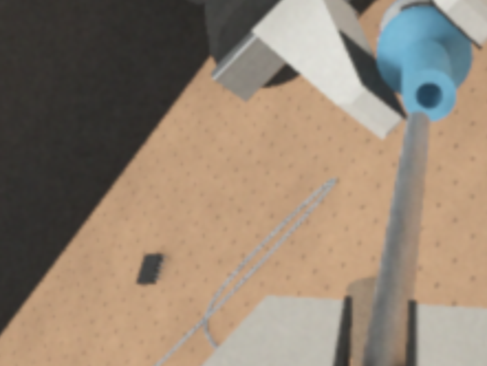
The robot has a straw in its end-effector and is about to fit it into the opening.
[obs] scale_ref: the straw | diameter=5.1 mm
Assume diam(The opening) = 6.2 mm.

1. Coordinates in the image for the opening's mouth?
(429, 95)
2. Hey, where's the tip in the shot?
(418, 122)
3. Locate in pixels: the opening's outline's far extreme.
(430, 109)
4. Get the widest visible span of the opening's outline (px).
28
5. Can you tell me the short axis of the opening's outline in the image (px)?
27
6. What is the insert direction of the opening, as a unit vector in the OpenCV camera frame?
[0.03, -0.20, 0.98]
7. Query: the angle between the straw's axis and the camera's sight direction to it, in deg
18
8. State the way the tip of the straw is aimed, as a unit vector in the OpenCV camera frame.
[0.09, -0.20, 0.98]
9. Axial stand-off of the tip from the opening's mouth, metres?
0.0112 m
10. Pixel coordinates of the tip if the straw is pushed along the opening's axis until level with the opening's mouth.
(417, 107)
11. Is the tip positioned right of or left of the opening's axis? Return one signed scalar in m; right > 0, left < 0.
-0.0028
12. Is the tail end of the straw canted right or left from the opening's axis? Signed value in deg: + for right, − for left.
-3
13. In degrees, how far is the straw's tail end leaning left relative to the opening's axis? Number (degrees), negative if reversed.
3
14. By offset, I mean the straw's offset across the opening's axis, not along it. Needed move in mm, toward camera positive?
2.4 mm
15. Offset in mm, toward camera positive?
-2.4 mm
